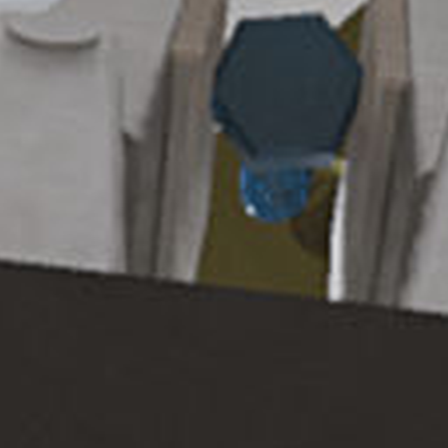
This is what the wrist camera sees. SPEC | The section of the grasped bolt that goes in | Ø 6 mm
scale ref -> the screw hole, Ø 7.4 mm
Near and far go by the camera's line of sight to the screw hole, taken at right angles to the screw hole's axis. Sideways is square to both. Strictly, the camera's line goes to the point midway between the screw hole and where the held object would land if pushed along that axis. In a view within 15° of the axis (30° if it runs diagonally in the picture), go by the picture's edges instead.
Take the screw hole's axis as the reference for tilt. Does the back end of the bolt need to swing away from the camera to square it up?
Yes

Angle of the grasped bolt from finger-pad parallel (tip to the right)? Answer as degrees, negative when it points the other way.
0

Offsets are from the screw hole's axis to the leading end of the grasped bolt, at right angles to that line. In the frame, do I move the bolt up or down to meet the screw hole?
up

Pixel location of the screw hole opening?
[334, 209]

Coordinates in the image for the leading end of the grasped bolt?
[274, 189]

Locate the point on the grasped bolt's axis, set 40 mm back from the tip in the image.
[287, 84]

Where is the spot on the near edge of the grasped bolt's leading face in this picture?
[303, 206]

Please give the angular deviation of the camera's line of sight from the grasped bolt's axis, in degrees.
10 degrees

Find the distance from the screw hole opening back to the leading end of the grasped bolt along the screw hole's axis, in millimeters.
13.6 mm

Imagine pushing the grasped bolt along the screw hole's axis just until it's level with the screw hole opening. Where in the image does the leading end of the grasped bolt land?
[333, 218]

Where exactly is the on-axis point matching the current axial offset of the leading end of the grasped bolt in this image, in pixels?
[275, 180]

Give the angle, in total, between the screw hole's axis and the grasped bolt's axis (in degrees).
25 degrees
